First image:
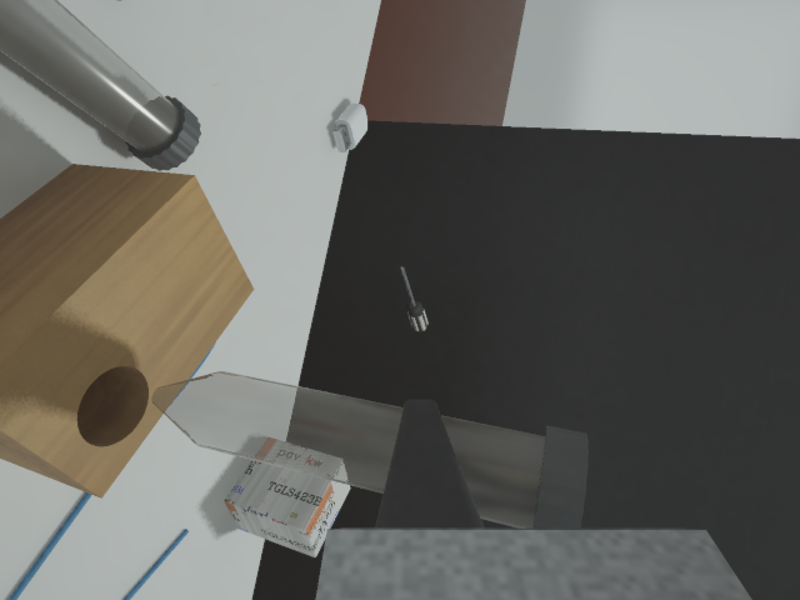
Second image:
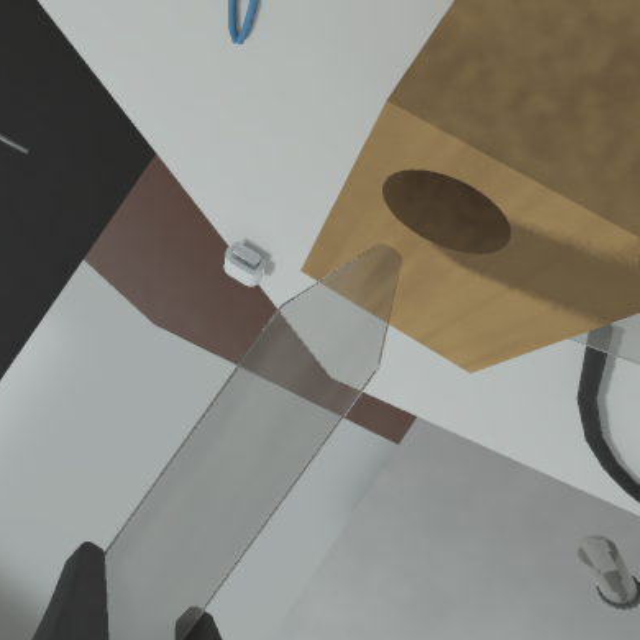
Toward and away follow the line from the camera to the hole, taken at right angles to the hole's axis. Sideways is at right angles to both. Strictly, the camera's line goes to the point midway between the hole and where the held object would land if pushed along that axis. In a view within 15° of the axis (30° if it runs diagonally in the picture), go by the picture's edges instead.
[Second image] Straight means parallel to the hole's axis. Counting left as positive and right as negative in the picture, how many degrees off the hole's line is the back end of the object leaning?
2°
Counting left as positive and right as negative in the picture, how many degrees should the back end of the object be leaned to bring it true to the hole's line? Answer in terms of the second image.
-2°
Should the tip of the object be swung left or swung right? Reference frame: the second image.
It should be swung left.
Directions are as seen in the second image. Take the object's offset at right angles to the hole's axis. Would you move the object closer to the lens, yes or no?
Yes
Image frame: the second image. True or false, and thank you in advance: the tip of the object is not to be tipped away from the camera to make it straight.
False
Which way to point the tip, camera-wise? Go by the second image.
Away from the camera.
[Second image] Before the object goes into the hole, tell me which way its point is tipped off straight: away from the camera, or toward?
Toward
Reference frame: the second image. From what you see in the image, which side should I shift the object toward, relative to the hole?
The right
